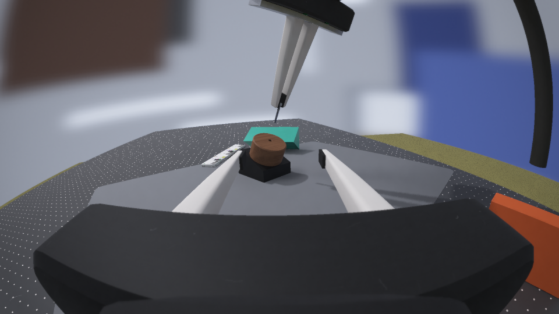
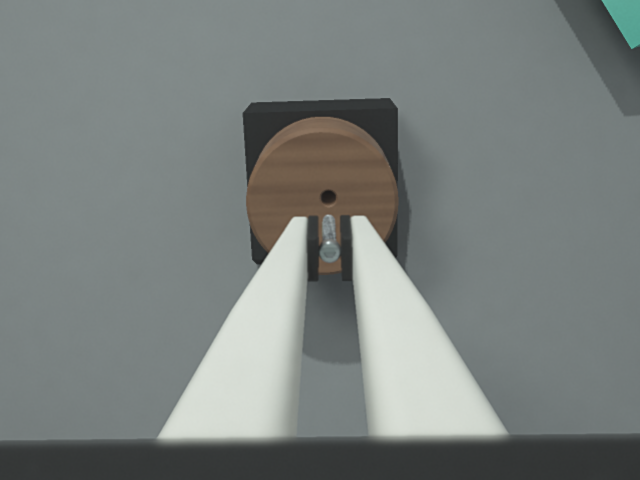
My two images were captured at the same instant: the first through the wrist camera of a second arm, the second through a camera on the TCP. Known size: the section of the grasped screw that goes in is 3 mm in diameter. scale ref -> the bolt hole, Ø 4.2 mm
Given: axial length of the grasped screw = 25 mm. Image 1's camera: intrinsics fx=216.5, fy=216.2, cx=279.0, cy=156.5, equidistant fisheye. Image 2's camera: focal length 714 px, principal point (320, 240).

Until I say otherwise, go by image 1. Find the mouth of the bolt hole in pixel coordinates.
(270, 140)

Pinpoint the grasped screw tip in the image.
(274, 122)

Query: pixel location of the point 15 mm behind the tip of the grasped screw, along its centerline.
(278, 111)

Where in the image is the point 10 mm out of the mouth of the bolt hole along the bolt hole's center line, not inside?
(272, 133)

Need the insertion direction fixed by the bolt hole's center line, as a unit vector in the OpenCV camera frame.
[-0.26, 0.81, 0.53]

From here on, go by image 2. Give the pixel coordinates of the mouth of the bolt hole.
(328, 198)

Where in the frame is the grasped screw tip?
(328, 220)

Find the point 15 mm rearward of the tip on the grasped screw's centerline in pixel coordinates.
(329, 238)

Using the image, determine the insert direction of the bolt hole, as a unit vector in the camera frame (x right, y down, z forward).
[0.01, -0.30, 0.95]

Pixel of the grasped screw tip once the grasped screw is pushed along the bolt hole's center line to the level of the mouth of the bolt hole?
(328, 196)

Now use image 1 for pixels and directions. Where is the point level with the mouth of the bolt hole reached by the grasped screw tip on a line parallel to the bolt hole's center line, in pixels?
(269, 140)
